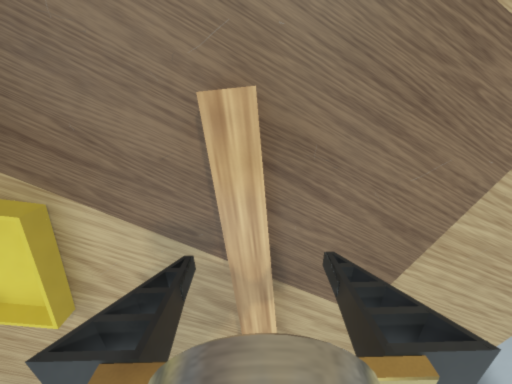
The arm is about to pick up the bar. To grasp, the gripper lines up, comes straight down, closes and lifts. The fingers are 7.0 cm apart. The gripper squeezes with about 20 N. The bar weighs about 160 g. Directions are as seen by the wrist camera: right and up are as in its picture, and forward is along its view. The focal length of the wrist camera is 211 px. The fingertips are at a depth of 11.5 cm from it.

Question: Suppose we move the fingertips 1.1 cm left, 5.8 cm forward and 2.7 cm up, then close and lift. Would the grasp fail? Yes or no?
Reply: No

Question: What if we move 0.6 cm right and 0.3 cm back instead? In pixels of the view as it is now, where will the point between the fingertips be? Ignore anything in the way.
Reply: (270, 262)

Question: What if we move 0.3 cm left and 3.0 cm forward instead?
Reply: (254, 246)

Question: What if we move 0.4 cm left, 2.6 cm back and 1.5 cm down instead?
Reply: (250, 315)

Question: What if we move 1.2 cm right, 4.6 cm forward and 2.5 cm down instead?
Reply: (273, 273)
